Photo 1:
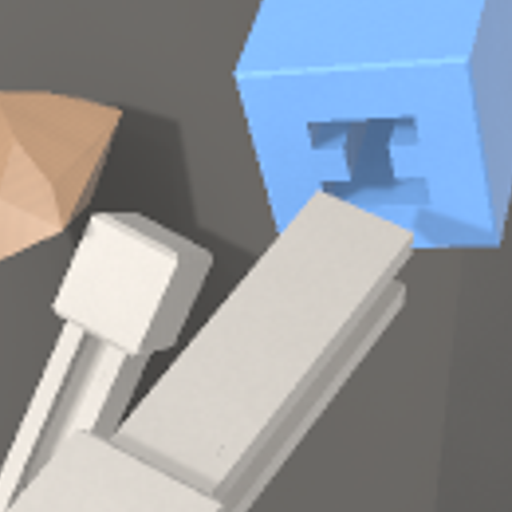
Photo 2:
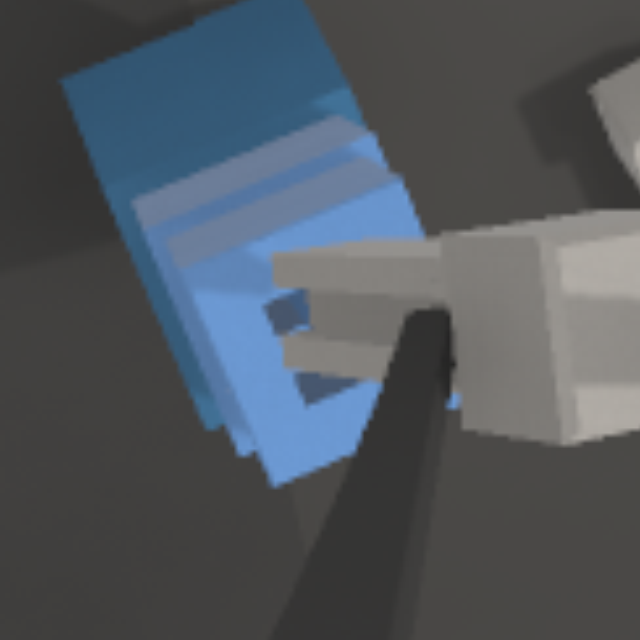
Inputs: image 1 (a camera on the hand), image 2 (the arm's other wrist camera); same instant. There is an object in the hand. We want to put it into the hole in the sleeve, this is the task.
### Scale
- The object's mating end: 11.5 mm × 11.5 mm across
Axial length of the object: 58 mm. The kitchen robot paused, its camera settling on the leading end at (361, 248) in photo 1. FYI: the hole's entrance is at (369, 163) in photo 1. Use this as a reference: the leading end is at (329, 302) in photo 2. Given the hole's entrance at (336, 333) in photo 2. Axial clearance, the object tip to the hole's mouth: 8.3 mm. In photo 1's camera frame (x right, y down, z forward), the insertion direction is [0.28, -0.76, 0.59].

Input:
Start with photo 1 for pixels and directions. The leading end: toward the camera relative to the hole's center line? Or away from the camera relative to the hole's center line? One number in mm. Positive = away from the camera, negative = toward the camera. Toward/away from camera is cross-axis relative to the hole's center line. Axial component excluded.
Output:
4.5

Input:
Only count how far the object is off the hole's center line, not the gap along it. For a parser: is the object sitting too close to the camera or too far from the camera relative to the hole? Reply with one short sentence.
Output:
It is too far from the camera.

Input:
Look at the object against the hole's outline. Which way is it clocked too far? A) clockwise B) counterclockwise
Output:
A

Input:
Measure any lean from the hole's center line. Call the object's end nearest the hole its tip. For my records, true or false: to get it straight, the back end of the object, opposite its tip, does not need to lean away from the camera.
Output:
True

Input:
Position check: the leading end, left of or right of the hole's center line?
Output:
Right

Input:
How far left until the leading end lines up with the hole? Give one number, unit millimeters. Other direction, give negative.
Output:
1.7

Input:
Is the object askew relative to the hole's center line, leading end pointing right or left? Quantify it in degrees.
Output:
Right, 18°

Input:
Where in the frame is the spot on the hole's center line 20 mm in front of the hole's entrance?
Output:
(331, 289)

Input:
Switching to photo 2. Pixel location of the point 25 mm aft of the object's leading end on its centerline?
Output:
(446, 311)

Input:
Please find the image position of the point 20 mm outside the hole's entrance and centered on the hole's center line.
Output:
(363, 367)

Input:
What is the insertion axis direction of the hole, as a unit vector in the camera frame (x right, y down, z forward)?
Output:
[-0.27, -0.02, 0.96]

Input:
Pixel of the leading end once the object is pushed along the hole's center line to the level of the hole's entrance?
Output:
(319, 291)

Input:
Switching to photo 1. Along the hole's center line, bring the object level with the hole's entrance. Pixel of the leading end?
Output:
(375, 198)
